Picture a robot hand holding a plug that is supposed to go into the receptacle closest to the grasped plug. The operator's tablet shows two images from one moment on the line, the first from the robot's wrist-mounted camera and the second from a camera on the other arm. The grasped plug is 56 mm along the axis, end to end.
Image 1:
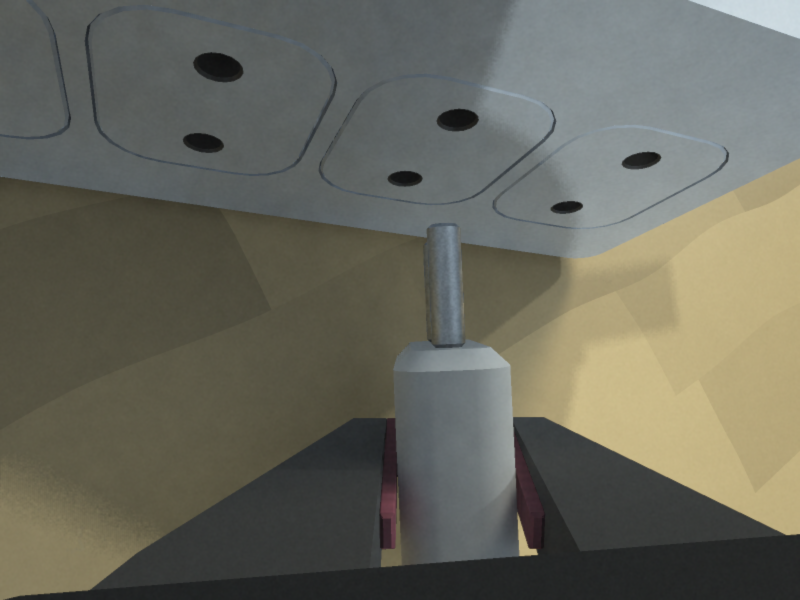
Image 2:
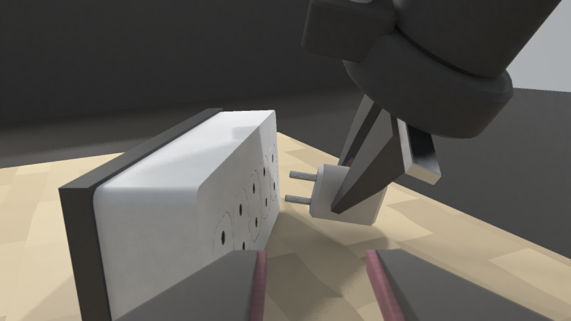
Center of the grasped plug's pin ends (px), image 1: (439, 234)
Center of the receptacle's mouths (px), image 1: (429, 152)
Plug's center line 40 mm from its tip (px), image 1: (452, 511)
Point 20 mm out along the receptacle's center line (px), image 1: (431, 279)
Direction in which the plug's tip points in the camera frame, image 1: [-0.04, -1.00, 0.03]
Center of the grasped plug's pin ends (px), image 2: (287, 186)
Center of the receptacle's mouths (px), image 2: (265, 187)
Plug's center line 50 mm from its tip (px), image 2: (370, 198)
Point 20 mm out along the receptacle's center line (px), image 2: (298, 186)
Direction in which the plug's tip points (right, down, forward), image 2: [-0.99, -0.15, -0.03]
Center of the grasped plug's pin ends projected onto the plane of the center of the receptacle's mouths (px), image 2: (265, 186)
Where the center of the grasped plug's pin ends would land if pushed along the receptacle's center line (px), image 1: (437, 154)
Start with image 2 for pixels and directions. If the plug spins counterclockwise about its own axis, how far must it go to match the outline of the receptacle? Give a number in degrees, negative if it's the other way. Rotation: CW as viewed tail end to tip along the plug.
-22.7
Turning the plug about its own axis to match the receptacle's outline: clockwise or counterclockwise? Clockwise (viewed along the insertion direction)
Clockwise
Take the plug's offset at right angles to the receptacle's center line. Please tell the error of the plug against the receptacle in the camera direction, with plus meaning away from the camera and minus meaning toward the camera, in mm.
+1.4 mm
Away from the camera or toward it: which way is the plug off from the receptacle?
away
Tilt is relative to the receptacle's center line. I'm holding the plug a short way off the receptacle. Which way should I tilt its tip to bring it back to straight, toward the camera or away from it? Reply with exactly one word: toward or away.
away
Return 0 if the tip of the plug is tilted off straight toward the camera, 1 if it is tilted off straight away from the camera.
0
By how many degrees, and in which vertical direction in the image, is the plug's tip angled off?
9.1° up
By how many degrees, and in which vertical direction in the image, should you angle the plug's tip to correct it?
9.1° down
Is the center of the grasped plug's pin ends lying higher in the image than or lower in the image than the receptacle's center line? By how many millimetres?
Higher, 0.4 mm
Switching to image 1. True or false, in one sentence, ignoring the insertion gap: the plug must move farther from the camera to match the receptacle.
False, it must not move farther from the camera.
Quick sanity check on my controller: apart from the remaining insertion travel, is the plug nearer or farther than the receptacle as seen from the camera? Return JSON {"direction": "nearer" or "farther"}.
{"direction": "farther"}
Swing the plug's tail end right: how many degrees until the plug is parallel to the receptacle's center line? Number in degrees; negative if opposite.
-1.4
